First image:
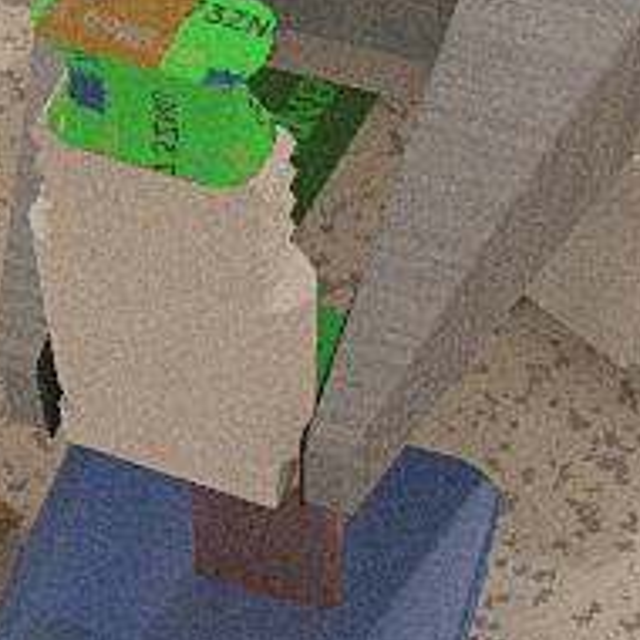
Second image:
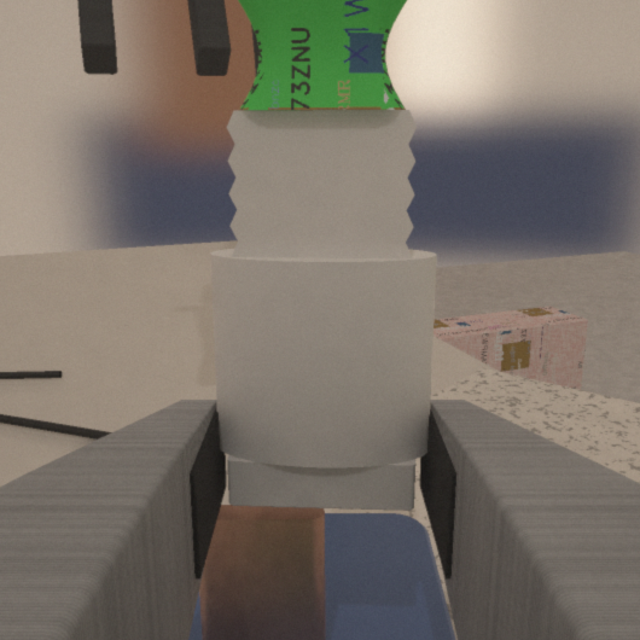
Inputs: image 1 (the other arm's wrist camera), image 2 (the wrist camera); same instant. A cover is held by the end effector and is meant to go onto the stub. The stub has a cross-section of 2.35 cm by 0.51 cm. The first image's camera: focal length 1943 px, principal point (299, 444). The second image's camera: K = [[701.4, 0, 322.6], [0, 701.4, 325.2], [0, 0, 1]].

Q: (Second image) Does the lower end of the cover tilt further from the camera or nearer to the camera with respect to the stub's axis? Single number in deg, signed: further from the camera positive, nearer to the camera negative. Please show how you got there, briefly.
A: If it were straight, the cover would be seen about 61° from end-on
It's seen about 62° from end-on
Its top leans 62 - 61 = 1° further from the camera, so its lower end points nearer to the camera
Answer: -1
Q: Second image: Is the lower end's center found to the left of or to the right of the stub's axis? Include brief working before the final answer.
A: Lower end at (322, 489), stub at (259, 511)
Gap along the axis ≈ 3.8 mm
Pushed straight on, it lands at (322, 508)
Its miss has a component of 63.4 px to the right
Scale that way ≈ 5.54 px/mm
Offset = 63.4 / 5.54 = 11.4 mm
Answer: Right
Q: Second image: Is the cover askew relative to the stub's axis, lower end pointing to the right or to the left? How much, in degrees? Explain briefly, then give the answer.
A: Lower end at (322, 489)
50 mm back along its center line: (322, 209)
If it were straight, that would be at (320, 210)
The difference has a component of 2.2 px to the right
At about 6.21 px/mm, that's 2.2 / 6.21 = 0.4 mm
Its top leans asin(0.4 / 50) = 0° that way
Answer: 0°
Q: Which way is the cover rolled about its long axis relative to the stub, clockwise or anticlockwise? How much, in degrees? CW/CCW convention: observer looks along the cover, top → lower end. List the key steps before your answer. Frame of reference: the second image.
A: Across its lower end, its midline runs from (234, 487) to (411, 492)
Matched to the stub, that would run from (234, 489) to (411, 489)
So it's rolled about 3° clockwise
Answer: Clockwise, 3°
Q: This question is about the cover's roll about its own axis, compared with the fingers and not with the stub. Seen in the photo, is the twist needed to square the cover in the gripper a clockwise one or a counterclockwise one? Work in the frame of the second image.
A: It's a counterclockwise twist.
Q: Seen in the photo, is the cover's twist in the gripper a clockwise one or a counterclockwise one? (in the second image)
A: It's a clockwise twist.
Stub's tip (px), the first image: (266, 466)
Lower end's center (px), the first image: (186, 436)
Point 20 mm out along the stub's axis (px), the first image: (266, 385)
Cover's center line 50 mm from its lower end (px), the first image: (168, 209)
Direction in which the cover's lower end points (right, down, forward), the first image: [-0.01, 0.53, 0.85]
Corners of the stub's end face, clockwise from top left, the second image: (198, 504), (323, 504), (323, 519), (193, 519)
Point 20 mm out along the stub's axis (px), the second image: (255, 408)
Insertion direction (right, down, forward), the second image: [0.01, 0.96, 0.28]
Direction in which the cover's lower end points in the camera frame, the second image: [0.00, 0.97, 0.26]
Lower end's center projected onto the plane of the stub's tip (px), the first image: (187, 450)
